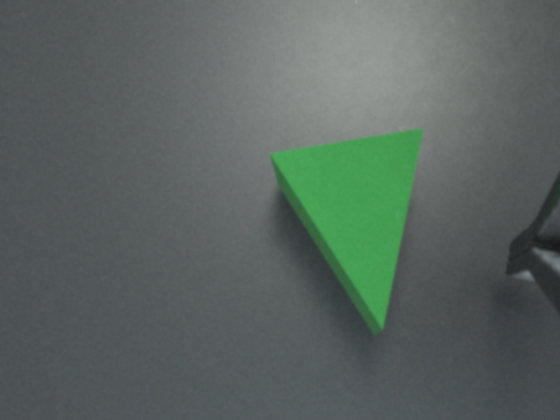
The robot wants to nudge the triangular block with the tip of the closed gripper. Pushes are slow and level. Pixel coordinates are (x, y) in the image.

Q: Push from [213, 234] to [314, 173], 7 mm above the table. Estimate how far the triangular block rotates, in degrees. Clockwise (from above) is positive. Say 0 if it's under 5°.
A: 41
